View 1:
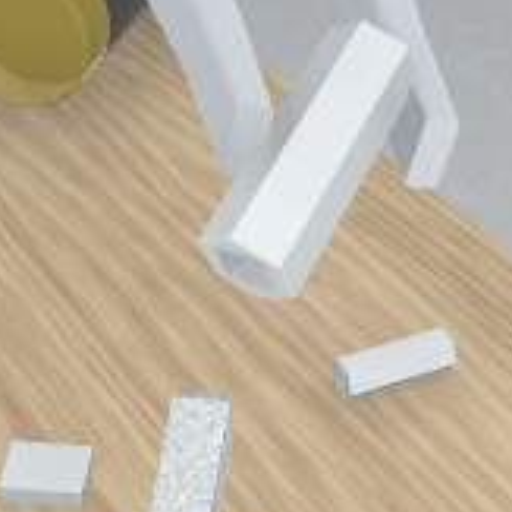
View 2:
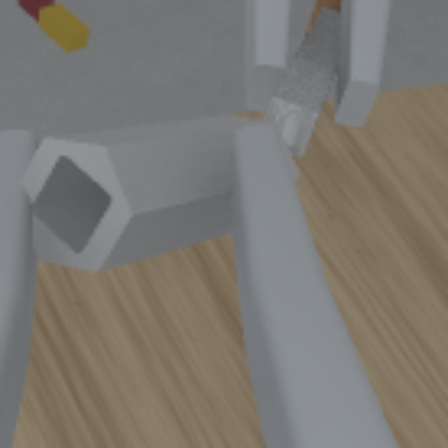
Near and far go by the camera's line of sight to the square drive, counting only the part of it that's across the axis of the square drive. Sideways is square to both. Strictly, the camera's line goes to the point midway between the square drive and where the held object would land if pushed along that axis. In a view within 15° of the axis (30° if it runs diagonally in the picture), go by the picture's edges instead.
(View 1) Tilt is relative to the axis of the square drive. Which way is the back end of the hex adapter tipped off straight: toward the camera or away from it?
The back end is tipped toward the camera.
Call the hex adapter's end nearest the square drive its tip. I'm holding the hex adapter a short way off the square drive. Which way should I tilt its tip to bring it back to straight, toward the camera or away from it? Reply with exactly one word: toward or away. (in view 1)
toward
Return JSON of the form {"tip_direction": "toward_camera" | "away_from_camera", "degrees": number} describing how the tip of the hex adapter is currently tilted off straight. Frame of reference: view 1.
{"tip_direction": "away_from_camera", "degrees": 9.0}
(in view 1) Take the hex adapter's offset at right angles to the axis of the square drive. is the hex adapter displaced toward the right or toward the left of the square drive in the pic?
toward the right
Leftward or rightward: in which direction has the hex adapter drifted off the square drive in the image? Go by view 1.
Rightward
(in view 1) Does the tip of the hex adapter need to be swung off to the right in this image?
Yes.
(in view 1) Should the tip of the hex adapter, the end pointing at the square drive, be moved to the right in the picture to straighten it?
Yes
